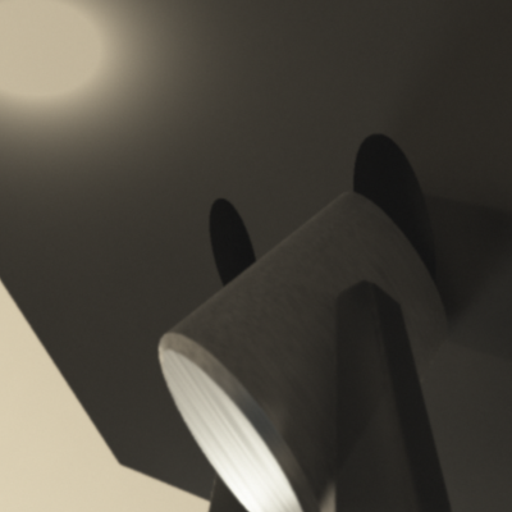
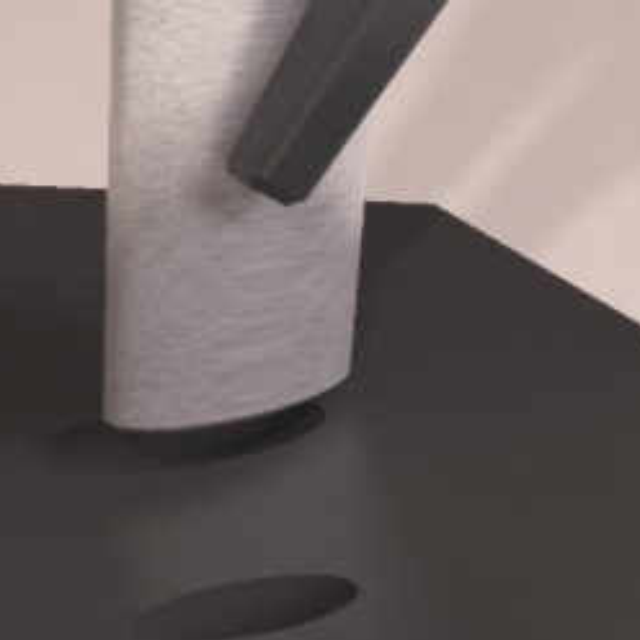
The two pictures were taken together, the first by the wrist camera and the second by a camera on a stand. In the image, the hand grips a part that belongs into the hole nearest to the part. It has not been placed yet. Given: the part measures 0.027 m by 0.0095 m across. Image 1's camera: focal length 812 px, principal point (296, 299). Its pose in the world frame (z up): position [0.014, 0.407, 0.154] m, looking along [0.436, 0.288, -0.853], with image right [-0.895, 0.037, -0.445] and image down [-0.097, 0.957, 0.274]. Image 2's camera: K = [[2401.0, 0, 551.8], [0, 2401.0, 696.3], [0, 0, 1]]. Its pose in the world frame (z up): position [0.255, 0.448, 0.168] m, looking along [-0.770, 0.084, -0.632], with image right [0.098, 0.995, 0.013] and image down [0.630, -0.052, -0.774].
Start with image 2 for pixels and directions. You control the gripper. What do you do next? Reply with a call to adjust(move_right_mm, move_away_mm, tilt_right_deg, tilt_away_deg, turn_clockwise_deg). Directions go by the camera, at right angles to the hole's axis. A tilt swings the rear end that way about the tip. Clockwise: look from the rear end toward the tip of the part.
adjust(-5.1, -0.8, -7, -2, 19)
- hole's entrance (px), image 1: (394, 229)
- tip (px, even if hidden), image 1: (395, 266)
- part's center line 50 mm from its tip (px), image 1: (243, 447)
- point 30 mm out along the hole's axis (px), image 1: (308, 279)
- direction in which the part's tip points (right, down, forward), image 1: [0.40, -0.39, 0.83]
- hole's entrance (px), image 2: (179, 434)
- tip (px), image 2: (229, 402)
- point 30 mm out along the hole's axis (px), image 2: (150, 151)
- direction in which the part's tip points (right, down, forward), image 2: [-0.12, 0.80, 0.58]
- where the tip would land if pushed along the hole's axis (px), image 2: (231, 426)
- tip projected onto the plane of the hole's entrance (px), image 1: (401, 262)
